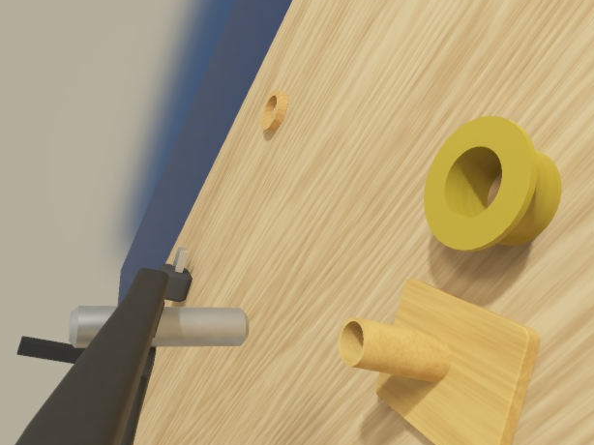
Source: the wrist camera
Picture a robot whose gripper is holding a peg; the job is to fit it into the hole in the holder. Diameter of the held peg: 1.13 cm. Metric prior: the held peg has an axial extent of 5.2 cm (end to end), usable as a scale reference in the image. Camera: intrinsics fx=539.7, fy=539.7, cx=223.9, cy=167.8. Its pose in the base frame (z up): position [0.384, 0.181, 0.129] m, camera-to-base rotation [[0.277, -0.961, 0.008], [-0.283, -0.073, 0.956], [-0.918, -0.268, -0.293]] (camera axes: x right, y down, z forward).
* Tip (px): [244, 326]
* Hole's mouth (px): [351, 341]
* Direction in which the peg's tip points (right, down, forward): [0.95, 0.09, 0.31]
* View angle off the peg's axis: 69°
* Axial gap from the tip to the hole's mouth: 27.1 mm
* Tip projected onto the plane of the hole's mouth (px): [321, 342]
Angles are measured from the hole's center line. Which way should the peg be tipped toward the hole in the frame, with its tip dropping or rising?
dropping
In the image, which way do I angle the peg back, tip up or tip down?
Tip down
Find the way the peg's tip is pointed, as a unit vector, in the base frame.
[0.18, 0.02, -0.98]
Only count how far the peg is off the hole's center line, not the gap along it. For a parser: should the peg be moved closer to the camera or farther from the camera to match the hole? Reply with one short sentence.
It should be moved closer to the camera.
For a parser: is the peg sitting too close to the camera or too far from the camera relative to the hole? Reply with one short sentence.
It is too far from the camera.
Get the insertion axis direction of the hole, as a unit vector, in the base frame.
[0.00, 0.00, -1.00]
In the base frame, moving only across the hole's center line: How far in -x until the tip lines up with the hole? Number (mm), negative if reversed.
-6.5
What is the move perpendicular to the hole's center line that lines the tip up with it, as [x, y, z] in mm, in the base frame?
[6.5, -15.9, 0.0]
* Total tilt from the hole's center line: 10°
